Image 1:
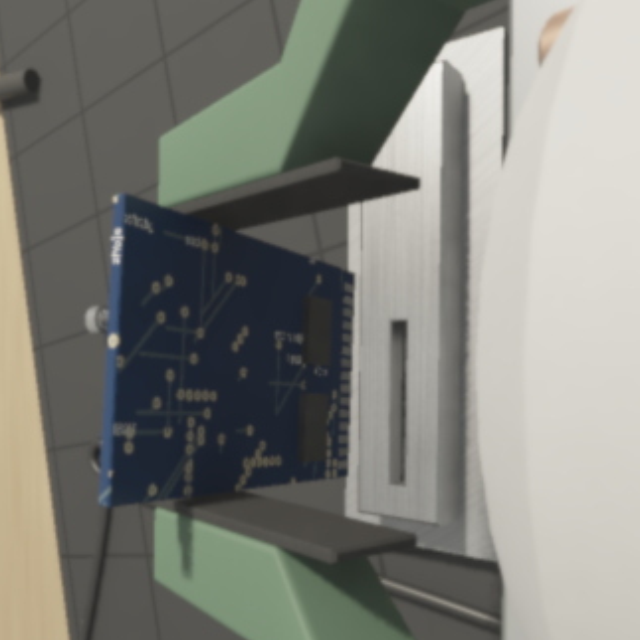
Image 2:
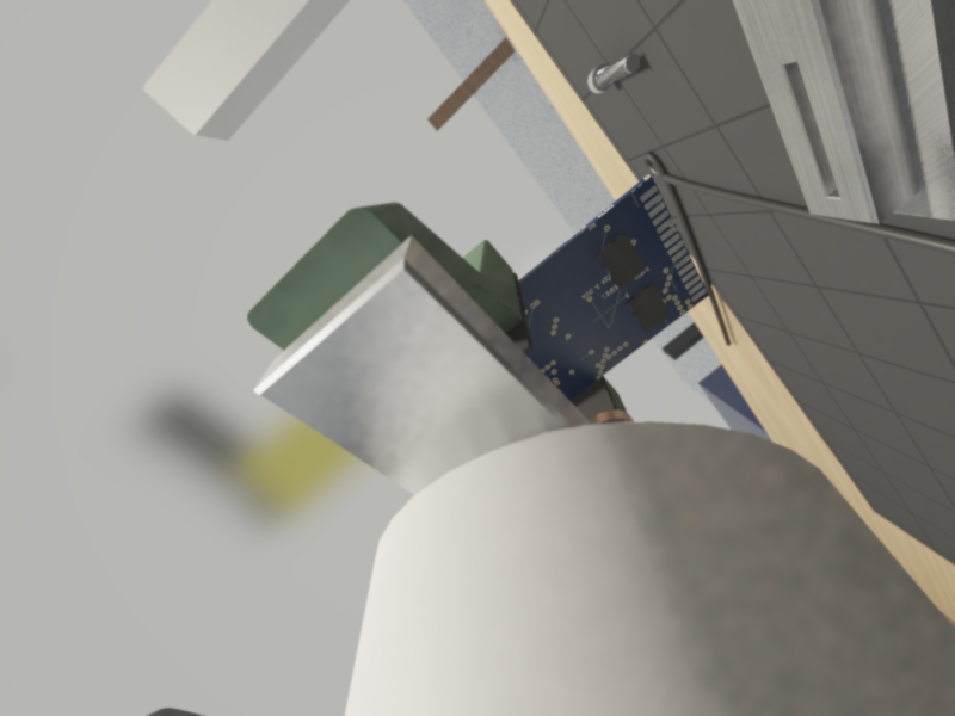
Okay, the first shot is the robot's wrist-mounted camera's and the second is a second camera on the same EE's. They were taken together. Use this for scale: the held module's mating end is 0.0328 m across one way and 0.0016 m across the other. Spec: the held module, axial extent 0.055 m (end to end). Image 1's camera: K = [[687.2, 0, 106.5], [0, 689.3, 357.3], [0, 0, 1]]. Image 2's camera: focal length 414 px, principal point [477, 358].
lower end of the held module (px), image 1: [347, 374]
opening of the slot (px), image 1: [398, 403]
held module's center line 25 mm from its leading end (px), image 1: [265, 365]
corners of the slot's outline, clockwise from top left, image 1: [391, 320], [406, 320], [404, 487], [389, 484]
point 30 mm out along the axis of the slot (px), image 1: [330, 409]
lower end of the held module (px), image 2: [681, 239]
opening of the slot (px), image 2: [813, 136]
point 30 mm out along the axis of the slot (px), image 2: [701, 231]
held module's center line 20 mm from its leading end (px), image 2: [605, 298]
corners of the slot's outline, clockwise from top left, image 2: [782, 65], [796, 62], [839, 198], [826, 197]
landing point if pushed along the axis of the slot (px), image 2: [834, 107]
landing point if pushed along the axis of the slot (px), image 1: [431, 372]
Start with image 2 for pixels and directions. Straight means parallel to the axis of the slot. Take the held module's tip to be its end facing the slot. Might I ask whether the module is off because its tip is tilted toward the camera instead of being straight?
No
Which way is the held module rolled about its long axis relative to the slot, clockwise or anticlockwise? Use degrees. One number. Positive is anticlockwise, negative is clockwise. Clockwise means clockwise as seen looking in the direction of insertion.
0
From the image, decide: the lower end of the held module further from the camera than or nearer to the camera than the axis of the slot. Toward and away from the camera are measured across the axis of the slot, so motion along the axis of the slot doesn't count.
nearer
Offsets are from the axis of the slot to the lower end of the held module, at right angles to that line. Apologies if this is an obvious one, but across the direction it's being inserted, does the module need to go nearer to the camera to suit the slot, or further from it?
further
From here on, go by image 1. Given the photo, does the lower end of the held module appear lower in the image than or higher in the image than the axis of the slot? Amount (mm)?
6 mm higher
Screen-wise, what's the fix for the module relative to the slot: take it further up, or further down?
Take it further down on the screen.
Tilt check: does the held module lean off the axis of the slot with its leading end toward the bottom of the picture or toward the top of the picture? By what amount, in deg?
3° down
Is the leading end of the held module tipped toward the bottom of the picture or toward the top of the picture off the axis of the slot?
down
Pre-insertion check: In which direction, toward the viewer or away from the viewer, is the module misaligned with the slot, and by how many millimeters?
Toward the viewer, 7 mm
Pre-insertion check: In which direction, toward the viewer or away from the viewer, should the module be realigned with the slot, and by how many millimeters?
Away from the viewer, 7 mm
